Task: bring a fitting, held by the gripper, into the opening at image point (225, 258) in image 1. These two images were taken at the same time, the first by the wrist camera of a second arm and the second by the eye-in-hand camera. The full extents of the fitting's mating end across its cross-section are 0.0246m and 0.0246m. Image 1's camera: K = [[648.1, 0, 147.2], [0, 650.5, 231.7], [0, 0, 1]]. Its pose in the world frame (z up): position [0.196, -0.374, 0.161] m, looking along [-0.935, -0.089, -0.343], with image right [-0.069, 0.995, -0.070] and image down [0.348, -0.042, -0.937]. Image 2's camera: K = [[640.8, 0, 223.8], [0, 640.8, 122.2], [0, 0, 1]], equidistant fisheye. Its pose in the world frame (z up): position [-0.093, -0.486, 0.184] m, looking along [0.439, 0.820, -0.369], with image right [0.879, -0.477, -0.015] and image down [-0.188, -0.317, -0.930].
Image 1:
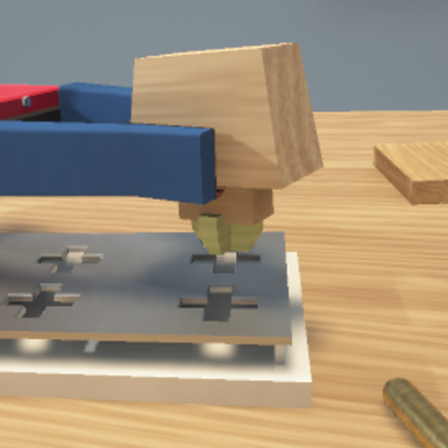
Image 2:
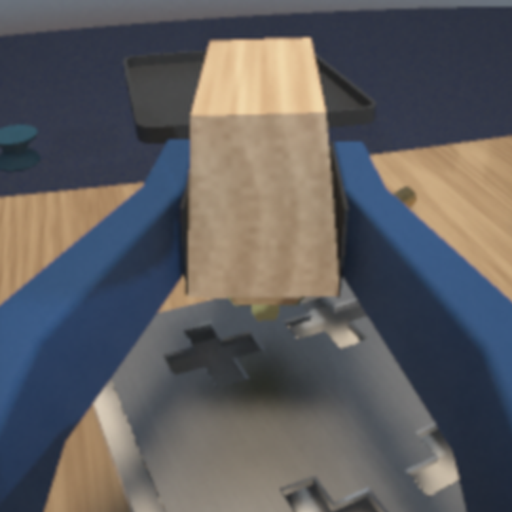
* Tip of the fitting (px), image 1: (228, 247)
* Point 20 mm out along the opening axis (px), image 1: (223, 208)
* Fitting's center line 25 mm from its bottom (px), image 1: (223, 177)
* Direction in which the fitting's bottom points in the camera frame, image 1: [0.10, 0.96, 0.28]
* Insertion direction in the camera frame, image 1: [0.07, 0.94, 0.34]
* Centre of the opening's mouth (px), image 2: (213, 352)
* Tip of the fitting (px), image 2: (266, 300)
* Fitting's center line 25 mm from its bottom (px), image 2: (264, 225)
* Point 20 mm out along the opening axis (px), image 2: (212, 295)
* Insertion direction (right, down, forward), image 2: [0.01, 0.93, 0.37]
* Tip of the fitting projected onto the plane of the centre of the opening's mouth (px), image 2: (265, 331)
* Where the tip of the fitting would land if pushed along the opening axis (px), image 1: (229, 277)

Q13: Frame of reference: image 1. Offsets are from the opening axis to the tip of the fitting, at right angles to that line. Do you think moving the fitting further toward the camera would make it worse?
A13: Yes

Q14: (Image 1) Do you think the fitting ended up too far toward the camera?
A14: Yes

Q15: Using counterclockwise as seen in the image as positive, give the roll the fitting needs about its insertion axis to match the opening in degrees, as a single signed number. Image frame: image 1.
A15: 26

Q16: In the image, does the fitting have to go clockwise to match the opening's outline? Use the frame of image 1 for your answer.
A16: No.

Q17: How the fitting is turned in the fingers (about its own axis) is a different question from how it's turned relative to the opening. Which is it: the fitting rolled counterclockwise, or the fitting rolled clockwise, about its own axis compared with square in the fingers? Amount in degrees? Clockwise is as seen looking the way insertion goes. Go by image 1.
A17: 0°

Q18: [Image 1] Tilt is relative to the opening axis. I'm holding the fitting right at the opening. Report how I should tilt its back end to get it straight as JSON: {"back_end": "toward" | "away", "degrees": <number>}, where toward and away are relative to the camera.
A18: {"back_end": "toward", "degrees": 4}

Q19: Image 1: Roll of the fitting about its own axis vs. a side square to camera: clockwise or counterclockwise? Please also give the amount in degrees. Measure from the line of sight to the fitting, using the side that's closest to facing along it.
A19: 31° clockwise

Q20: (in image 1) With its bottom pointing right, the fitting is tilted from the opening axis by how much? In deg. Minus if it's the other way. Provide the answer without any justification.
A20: 2

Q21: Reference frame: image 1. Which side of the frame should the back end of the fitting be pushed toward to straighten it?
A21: Right
